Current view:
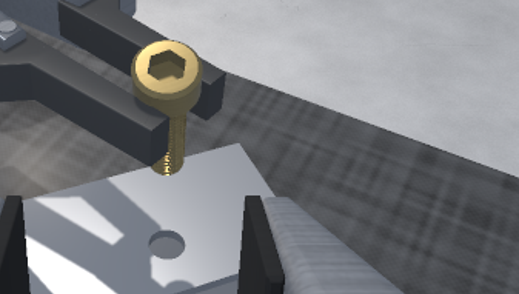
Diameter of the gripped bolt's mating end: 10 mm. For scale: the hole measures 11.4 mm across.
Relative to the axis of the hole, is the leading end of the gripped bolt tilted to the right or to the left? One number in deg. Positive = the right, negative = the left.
1
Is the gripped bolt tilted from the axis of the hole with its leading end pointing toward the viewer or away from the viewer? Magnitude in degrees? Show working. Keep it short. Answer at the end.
Leading end at (166, 160)
30 mm back along its center line: (166, 103)
If it were straight, that would be at (171, 74)
The difference has a component of 24.9 px toward the viewer
At about 2.72 px/mm, that's 24.9 / 2.72 = 9.2 mm
Its back end leans asin(9.2 / 30) = 18° that way, so its leading end points away from the viewer
Final answer: 18° away
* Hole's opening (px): (166, 244)
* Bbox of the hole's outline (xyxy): [148, 230, 185, 259]
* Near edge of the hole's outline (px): (165, 259)
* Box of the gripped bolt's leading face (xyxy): [148, 144, 183, 176]
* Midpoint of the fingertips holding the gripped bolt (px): (188, 119)
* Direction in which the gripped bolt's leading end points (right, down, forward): [0.03, 0.46, 0.89]
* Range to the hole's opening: 21.9 cm
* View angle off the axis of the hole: 37°
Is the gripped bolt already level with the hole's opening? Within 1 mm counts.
No
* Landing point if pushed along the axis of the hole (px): (161, 242)
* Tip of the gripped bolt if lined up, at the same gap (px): (172, 162)
